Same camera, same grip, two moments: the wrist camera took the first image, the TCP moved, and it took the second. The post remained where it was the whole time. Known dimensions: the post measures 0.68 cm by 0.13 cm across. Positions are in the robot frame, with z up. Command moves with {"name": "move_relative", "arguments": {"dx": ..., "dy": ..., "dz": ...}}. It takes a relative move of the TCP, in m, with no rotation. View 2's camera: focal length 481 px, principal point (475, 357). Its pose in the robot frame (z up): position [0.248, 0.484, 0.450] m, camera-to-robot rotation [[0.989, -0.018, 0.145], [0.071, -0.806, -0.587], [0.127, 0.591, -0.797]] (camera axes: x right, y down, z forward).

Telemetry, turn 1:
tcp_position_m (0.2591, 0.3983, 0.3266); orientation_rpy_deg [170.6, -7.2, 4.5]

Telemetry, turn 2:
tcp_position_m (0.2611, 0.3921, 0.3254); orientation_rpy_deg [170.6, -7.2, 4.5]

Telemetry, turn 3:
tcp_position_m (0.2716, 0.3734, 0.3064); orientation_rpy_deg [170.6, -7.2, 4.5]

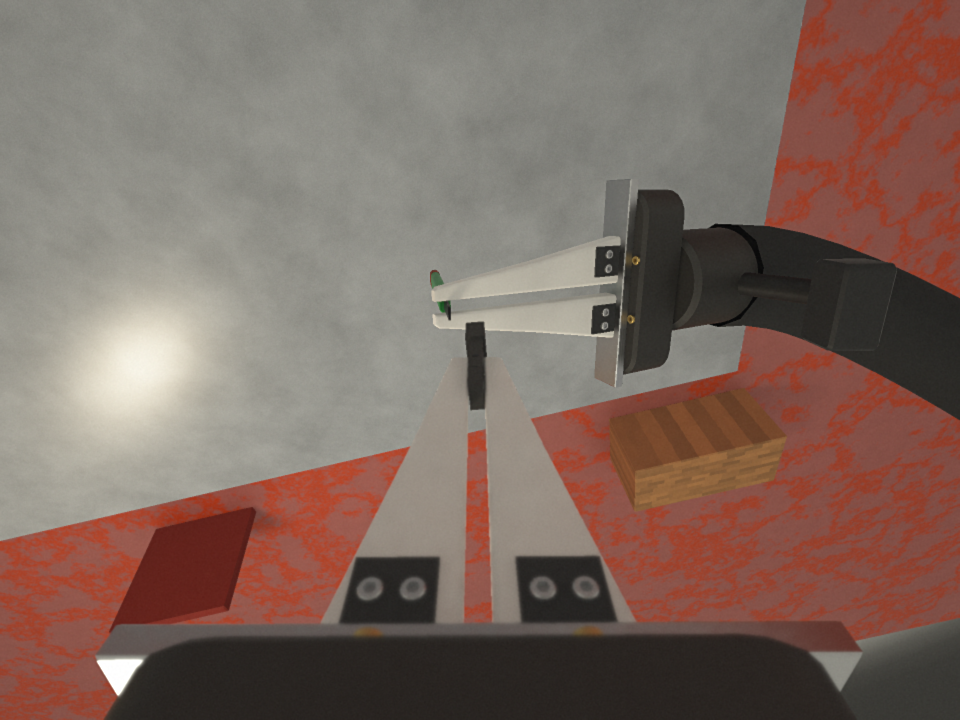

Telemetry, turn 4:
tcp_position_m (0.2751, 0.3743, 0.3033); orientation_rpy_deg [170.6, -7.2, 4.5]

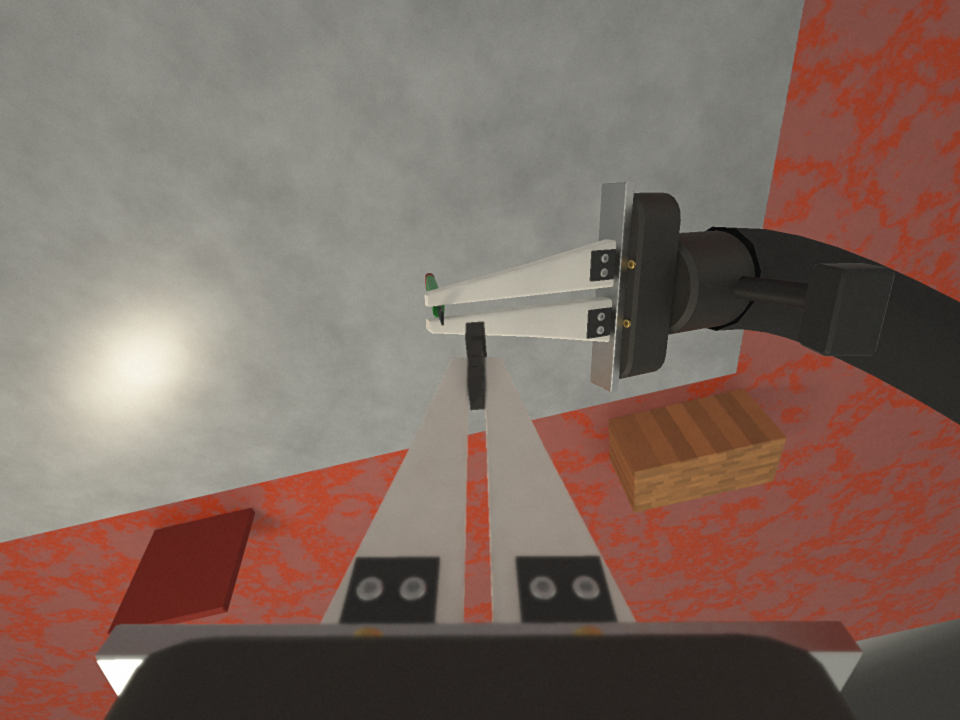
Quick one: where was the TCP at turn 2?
(0.2611, 0.3921, 0.3254)
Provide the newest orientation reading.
[170.6, -7.2, 4.5]
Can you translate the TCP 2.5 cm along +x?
{"name": "move_relative", "arguments": {"dx": 0.0250, "dy": 0.0000, "dz": 0.0000}}
